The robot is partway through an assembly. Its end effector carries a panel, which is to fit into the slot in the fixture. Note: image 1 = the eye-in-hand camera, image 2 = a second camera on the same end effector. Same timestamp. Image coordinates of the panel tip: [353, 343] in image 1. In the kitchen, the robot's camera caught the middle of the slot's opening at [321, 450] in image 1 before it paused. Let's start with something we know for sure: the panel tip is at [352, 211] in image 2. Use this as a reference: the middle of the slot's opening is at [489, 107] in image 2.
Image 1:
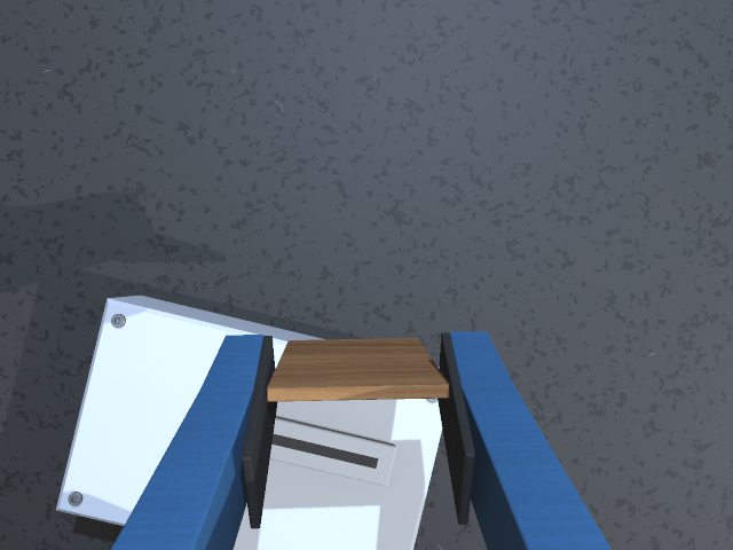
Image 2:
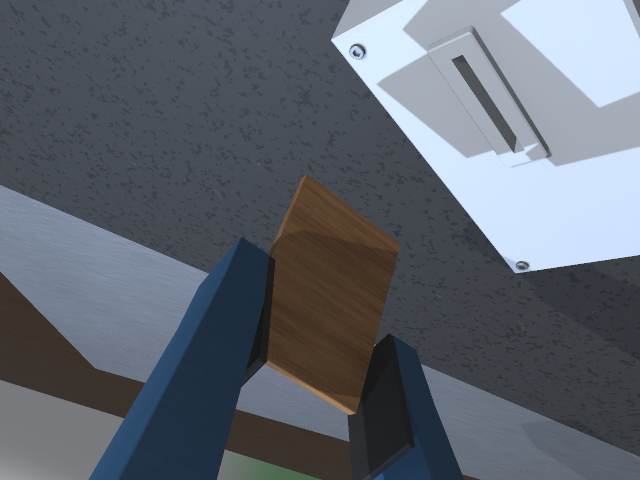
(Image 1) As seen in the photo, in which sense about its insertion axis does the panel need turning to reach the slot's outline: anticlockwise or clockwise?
clockwise

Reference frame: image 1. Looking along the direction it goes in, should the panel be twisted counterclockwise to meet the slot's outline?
No.

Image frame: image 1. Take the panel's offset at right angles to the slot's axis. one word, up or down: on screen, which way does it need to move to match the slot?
down

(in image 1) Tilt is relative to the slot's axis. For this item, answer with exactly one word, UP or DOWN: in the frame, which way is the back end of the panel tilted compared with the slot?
DOWN

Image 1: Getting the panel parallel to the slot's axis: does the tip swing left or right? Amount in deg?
Right, 1°
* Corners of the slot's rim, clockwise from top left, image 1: [267, 432], [378, 458], [376, 468], [264, 442]
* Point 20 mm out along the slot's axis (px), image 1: [317, 469]
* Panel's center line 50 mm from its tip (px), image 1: [358, 391]
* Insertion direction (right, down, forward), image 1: [-0.02, 0.00, 1.00]
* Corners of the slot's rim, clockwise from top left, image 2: [451, 59], [462, 54], [525, 150], [514, 153]
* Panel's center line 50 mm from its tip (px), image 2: [297, 374]
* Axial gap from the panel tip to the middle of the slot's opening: 0.026 m
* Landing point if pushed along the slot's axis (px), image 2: [377, 143]
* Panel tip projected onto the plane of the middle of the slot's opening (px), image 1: [353, 334]

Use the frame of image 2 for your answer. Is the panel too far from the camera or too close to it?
Too far from the camera, by 24 mm.

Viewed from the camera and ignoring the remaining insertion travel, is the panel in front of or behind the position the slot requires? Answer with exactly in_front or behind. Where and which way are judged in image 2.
behind
